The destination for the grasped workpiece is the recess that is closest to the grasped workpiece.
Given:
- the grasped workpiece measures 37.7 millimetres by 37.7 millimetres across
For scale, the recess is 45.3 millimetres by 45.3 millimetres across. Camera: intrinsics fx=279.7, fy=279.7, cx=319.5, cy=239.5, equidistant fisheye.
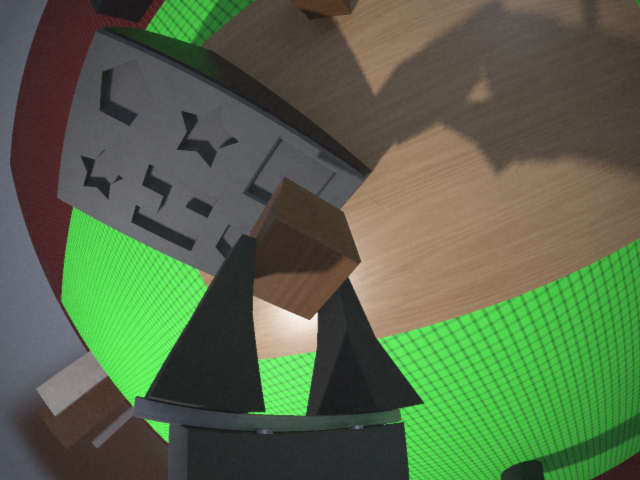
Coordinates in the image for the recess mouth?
(291, 183)
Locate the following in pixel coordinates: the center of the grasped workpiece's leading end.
(295, 221)
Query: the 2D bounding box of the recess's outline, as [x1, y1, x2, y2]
[246, 139, 337, 221]
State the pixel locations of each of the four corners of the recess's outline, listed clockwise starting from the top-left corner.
(281, 139), (337, 174), (300, 221), (246, 192)
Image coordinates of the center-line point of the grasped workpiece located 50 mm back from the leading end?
(295, 275)
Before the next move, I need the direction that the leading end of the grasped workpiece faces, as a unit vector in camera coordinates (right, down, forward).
[-0.07, -0.49, 0.87]
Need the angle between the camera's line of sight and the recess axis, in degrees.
26°
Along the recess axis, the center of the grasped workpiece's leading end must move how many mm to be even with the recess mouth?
44.3 mm
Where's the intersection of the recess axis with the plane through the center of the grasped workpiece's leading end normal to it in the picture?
(292, 218)
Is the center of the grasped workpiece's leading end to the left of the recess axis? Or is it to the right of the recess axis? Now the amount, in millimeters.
right, 1.8 mm
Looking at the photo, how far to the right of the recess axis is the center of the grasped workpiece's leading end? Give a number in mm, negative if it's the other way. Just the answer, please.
1.8
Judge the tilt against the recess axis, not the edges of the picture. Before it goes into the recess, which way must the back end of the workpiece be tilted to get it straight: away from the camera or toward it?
The back end must be tilted 8° away from the camera.
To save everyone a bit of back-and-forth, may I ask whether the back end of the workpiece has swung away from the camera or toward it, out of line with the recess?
Toward
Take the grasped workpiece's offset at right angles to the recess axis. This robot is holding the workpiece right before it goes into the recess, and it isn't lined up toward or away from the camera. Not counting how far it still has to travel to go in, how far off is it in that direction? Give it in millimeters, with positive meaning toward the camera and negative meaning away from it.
-1.9 mm
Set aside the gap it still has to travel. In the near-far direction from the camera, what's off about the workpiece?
It's too far from the camera.
